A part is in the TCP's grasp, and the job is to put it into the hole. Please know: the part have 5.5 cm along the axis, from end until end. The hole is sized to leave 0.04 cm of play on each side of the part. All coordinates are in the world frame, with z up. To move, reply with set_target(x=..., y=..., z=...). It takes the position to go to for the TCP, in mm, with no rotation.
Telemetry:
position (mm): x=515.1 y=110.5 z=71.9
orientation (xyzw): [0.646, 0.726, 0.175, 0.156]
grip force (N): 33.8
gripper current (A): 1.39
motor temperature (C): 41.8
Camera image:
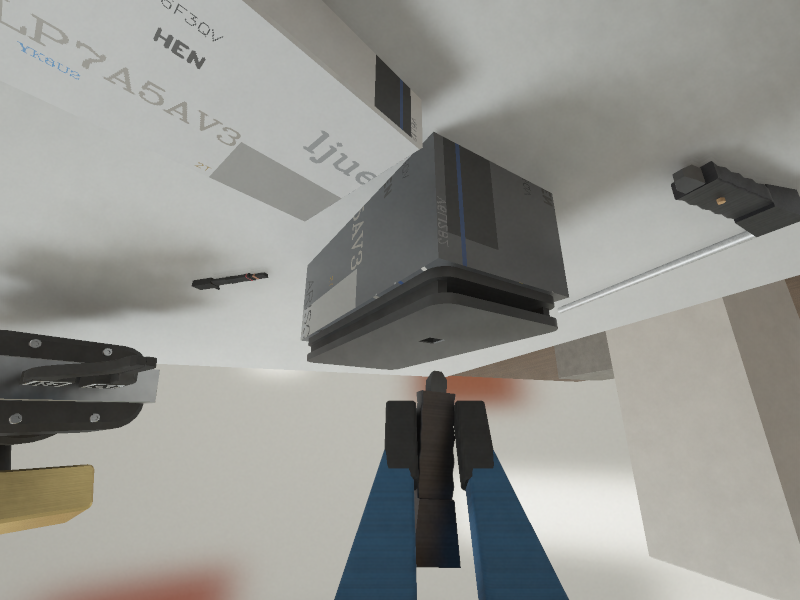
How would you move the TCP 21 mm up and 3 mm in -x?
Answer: set_target(x=512.1, y=110.5, z=92.9)
